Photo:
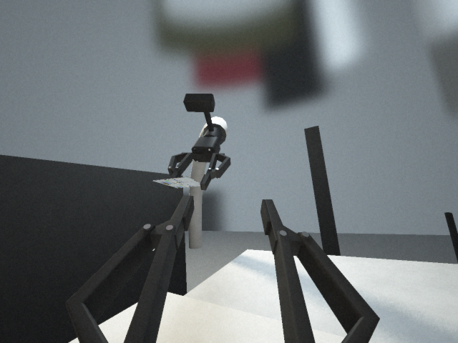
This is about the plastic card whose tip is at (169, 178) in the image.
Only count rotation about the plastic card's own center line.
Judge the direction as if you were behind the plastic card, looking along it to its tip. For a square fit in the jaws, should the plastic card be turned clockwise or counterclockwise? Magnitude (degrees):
counterclockwise, 8°
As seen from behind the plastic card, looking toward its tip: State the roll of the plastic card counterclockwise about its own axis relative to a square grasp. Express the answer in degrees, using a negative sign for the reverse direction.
-8
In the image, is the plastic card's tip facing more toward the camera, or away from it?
toward
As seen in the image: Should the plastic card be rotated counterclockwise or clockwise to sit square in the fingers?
clockwise
